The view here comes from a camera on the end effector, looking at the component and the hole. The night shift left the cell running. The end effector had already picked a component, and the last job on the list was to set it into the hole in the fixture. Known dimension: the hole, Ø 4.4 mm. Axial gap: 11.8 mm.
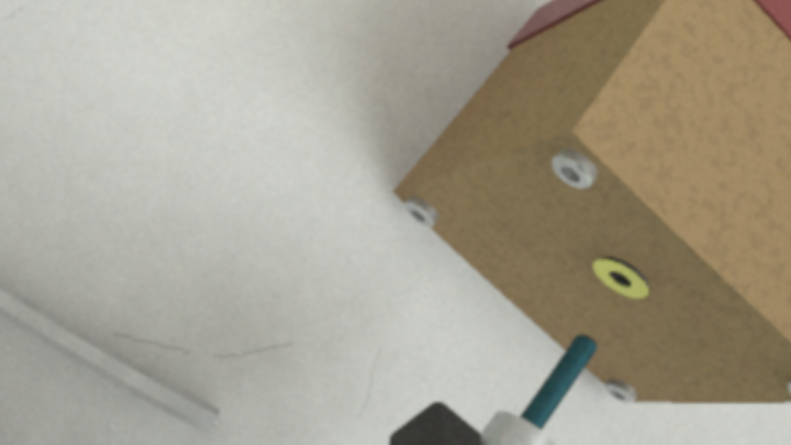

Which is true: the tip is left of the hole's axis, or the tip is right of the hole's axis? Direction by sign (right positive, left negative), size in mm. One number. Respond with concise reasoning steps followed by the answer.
Tip at (588, 339), hole at (620, 278)
Gap along the axis ≈ 11.8 mm
Pushed straight in, it lands at (626, 282)
Its miss has a component of 6.9 px right
Scale that way ≈ 6.12 px/mm
Offset = 6.9 / 6.12 = 1.1 mm
Answer: 1.1

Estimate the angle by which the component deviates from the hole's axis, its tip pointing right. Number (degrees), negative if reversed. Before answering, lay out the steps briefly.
Tip at (588, 339)
10 mm back along its center line: (554, 389)
If it were straight, that would be at (554, 389)
The difference has a component of 0.0 px left
At about 6.49 px/mm, that's 0.0 / 6.49 = 0.0 mm
Its back end leans asin(0.0 / 10) = 0° that way
Answer: 0
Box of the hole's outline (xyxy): [608, 270, 632, 287]
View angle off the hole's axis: 66°
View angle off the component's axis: 70°
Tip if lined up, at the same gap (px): (582, 335)
